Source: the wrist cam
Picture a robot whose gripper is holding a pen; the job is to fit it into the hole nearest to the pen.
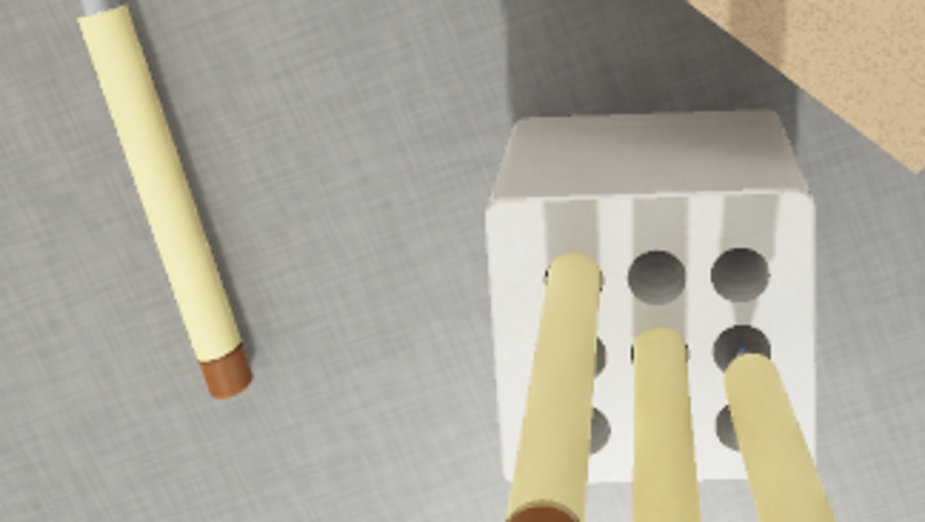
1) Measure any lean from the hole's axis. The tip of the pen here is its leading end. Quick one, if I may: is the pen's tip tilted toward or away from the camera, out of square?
Away
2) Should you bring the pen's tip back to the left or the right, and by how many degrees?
The right, 3.2°
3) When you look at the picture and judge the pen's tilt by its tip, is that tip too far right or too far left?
The tip is too far left.
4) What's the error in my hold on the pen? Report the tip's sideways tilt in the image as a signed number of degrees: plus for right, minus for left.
-3.2°
